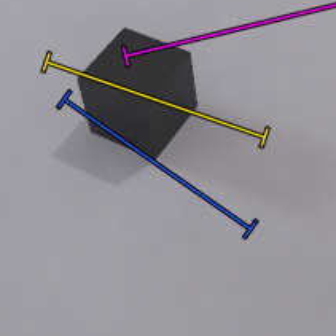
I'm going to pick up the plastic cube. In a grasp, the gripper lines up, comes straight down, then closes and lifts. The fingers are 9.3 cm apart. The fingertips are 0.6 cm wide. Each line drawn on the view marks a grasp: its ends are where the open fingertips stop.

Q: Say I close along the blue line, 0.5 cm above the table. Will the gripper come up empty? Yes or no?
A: Yes
